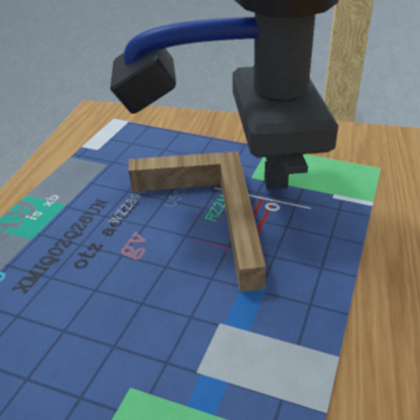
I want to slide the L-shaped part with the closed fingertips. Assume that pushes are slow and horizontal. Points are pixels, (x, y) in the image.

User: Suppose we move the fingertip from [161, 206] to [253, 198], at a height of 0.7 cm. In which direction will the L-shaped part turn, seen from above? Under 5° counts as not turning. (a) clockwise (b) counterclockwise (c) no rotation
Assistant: c
